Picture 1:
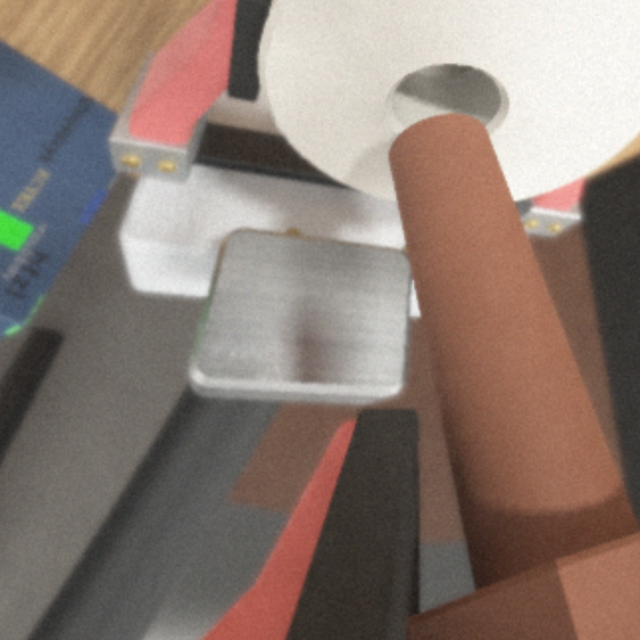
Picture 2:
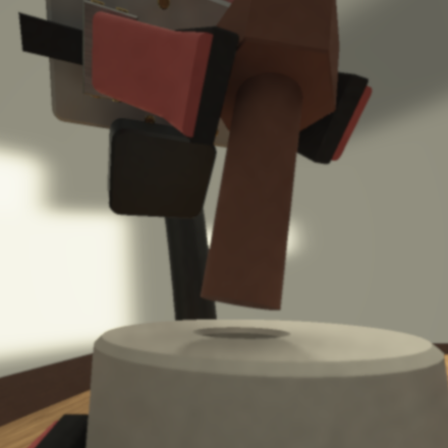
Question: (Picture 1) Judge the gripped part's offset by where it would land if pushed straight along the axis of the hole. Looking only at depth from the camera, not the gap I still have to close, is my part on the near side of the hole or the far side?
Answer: It's on the far side.

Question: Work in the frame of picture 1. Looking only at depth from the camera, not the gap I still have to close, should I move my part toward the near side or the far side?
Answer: Toward the near side.

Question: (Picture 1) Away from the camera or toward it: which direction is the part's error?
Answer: Away from the camera.

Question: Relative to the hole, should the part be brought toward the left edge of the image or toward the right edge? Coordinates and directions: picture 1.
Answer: It should be brought toward the right edge.

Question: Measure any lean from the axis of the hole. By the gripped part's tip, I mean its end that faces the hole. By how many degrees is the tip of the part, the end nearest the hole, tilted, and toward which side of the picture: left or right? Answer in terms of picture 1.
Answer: 10.5° to the left

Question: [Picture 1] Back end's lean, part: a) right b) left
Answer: a
